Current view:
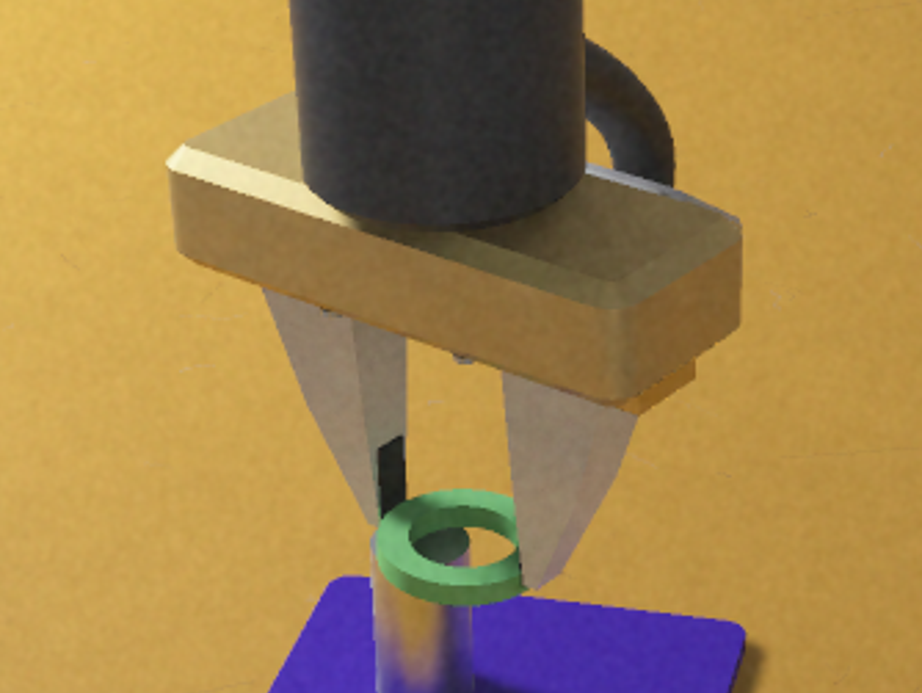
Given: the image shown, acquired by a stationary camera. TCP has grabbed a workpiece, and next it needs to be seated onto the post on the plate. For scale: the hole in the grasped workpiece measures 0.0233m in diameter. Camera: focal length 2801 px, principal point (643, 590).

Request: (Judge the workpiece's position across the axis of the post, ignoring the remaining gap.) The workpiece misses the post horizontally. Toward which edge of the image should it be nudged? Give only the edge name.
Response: left
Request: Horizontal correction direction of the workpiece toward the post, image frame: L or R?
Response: L
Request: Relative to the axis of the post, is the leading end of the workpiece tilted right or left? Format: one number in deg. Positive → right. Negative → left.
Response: -2
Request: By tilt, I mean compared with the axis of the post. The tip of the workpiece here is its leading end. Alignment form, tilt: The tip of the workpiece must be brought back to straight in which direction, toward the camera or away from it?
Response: The tip must be brought back 2° toward the camera.
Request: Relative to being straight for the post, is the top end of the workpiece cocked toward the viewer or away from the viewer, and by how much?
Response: Toward the viewer, 2°
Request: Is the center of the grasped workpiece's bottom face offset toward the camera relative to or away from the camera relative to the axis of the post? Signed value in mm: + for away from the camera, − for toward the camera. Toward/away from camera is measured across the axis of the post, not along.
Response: -8.4
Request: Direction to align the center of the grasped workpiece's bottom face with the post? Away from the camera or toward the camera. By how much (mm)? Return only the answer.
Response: away, 8.4 mm
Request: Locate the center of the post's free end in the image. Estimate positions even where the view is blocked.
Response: (420, 541)
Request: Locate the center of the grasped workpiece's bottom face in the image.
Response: (463, 557)
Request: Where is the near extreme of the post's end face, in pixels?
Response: (420, 568)
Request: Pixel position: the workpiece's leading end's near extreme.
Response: (465, 607)
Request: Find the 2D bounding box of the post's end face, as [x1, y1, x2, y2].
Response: [370, 515, 469, 568]
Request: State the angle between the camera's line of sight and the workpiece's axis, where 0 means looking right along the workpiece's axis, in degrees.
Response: 56 degrees
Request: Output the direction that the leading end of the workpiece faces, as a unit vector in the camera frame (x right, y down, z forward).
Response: [-0.05, 0.82, 0.57]
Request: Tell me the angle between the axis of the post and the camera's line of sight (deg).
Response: 58 degrees
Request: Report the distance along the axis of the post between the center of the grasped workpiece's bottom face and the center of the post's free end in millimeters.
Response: 1.0 mm
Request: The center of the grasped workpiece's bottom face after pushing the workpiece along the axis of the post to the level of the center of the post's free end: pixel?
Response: (463, 561)
